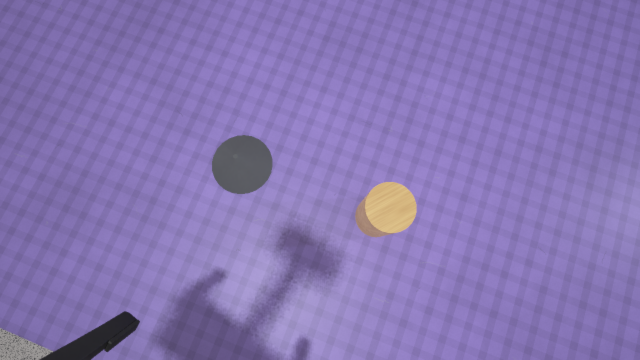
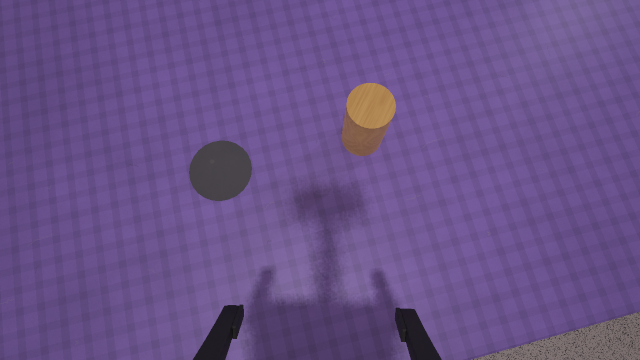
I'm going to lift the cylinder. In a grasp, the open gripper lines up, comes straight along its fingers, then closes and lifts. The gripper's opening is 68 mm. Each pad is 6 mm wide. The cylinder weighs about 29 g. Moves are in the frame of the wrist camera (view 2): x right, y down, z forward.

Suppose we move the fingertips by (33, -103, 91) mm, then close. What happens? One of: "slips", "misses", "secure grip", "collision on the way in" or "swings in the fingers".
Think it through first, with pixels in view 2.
Open fingertips: (318, 115) and (417, 117)
Their height above the table: 44 mm
Way in: clear.
The fingers overlap it by 20 mm from their tips.
Width at the pads: 31 mm
Once gripped, the pads press on it head-on.
Weight: about 29 g
Center of mass: (365, 122)
The pads can hold that.
Answer: secure grip

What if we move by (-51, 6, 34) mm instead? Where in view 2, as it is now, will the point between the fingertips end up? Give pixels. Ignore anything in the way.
(225, 301)

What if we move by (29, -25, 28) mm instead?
(375, 244)
